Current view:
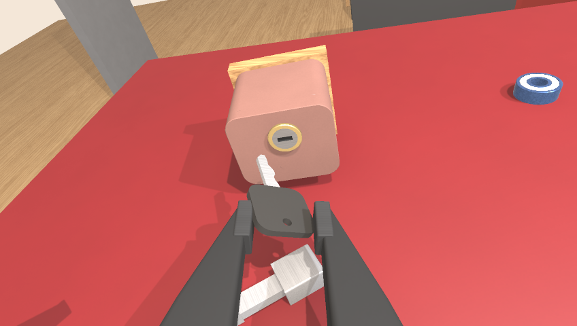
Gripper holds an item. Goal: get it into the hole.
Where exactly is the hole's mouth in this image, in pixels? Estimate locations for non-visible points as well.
(284,138)

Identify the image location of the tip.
(261,156)

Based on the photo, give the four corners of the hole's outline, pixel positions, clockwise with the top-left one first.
(277,138), (291,135), (292,139), (278,142)

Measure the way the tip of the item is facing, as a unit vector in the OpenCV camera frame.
[-0.27, -0.62, 0.74]

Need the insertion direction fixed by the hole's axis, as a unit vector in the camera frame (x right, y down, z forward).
[0.00, -0.67, 0.74]

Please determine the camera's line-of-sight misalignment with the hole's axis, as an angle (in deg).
38

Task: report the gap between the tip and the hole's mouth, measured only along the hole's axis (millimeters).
6.9

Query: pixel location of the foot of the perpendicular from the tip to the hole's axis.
(284,147)

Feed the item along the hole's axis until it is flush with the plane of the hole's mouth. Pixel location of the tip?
(262,147)

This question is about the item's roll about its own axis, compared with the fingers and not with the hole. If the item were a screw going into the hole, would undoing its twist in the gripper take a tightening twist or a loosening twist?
It would take a loosening twist of 23 degrees.

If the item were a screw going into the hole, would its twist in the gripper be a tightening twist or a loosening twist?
It would be a tightening twist of 23 degrees.

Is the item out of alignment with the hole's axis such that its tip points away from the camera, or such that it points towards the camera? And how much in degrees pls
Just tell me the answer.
3° away

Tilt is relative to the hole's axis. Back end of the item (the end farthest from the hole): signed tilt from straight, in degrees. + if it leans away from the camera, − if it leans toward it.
-3°

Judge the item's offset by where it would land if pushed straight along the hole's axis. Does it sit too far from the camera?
Yes.

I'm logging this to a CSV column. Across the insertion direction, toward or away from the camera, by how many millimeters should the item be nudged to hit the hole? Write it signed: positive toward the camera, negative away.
6.5

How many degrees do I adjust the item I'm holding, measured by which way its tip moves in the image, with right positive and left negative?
15°

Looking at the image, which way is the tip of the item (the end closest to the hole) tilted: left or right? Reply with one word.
left

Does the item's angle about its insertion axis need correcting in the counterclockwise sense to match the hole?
Yes.

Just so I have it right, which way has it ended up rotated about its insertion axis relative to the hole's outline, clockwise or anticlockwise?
Clockwise
